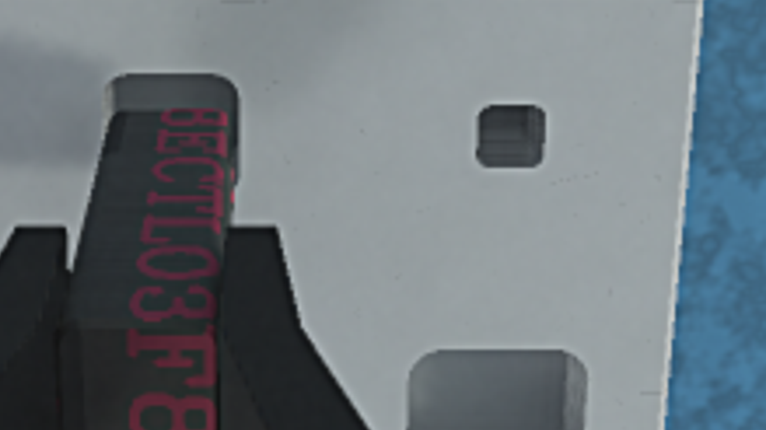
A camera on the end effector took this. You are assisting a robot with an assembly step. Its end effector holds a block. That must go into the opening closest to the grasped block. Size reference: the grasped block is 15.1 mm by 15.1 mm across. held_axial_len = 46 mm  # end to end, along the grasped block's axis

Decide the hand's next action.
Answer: It's lined up and straight, so guide it straight in.
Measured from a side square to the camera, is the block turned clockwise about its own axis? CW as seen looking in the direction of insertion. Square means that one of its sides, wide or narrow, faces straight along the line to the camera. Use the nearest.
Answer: No
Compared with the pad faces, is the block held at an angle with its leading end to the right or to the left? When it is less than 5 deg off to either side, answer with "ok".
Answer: ok
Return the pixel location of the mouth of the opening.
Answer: (171, 137)
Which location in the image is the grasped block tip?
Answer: (171, 163)
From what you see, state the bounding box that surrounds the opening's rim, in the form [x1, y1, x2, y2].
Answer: [100, 73, 239, 198]
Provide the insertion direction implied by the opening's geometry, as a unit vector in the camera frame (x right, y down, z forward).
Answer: [0.00, -0.28, 0.96]
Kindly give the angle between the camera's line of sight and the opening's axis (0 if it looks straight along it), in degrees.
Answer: 26 deg
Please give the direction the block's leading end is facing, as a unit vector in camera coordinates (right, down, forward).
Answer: [-0.01, -0.28, 0.96]
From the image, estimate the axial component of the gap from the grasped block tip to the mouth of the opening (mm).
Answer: 7.5 mm
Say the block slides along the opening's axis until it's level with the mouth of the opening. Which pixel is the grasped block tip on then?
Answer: (175, 136)
